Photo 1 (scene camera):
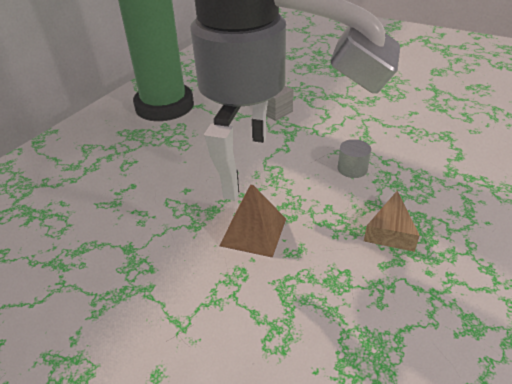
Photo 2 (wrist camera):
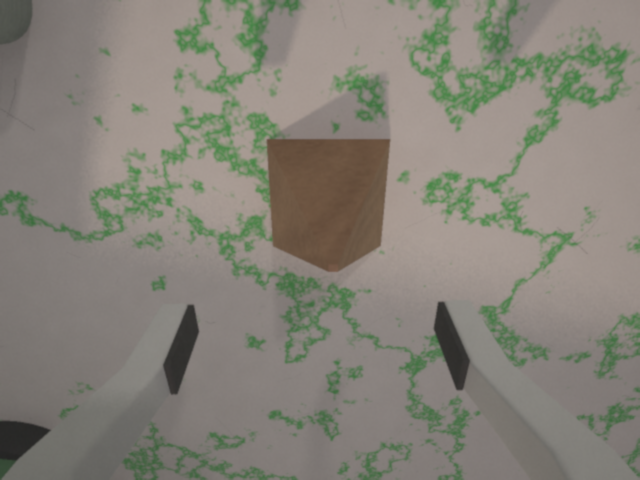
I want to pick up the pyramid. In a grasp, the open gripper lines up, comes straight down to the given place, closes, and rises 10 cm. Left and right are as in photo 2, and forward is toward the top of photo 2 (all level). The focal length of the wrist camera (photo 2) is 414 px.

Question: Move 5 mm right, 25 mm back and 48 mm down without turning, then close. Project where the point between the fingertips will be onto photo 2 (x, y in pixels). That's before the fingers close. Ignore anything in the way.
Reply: (327, 290)

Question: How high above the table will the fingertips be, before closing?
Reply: 36 mm

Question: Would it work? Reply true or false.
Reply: false

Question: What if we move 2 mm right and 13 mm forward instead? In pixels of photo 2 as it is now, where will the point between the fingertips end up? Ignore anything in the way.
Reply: (323, 282)

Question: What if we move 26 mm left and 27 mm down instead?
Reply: (247, 270)

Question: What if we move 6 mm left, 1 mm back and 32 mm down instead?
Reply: (300, 265)

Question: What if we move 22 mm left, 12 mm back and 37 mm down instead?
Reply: (264, 281)

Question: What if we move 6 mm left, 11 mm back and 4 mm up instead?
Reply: (298, 350)

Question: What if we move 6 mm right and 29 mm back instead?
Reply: (333, 378)

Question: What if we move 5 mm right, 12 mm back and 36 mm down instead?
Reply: (328, 282)

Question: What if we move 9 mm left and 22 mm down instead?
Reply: (292, 278)
